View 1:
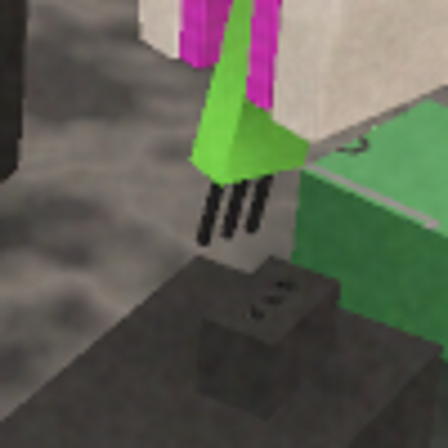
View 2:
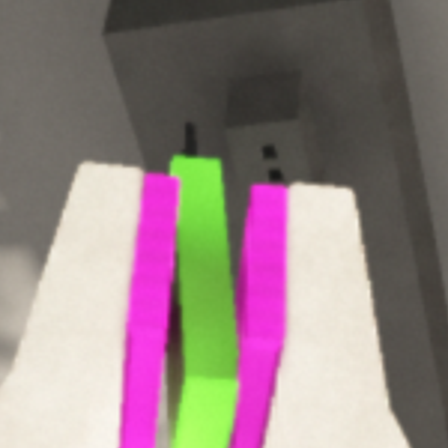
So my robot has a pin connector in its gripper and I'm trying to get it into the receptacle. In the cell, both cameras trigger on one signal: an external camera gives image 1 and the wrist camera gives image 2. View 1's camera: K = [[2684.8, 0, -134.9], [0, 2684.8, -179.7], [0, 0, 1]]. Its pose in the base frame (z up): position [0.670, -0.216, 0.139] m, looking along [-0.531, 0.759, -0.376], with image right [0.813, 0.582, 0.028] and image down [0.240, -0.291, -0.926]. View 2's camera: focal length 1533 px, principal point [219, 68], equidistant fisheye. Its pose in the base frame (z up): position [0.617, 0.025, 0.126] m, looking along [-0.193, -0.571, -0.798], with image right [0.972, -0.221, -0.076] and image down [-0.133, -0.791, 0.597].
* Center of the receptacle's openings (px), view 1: [272, 299]
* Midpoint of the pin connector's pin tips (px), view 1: [226, 237]
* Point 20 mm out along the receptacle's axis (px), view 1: [295, 62]
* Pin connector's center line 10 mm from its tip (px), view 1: [256, 128]
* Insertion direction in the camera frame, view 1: [-0.03, 0.93, 0.38]
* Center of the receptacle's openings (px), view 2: [274, 176]
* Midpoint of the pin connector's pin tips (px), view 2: [185, 152]
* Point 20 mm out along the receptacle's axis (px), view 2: [260, 355]
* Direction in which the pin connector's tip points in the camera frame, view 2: [-0.06, -0.53, 0.85]
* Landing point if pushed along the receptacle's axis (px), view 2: [187, 145]
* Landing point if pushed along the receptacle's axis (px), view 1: [225, 247]
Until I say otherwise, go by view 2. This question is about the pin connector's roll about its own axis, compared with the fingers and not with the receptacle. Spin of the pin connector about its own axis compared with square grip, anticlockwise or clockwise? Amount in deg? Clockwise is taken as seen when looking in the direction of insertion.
Clockwise, 2°
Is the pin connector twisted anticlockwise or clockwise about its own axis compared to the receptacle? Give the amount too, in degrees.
Clockwise, 20°
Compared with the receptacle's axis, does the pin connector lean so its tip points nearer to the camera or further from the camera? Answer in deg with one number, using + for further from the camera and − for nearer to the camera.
+5
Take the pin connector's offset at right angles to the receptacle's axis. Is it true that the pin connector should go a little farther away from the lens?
Yes
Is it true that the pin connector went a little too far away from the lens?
No
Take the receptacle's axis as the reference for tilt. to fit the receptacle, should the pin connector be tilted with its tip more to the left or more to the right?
right
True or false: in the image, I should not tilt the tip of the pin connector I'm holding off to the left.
True
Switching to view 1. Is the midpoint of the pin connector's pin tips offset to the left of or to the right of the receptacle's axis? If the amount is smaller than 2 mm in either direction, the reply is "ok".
Left
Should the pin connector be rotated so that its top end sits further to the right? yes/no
no
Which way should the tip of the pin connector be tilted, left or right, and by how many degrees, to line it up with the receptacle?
Right, 9 degrees
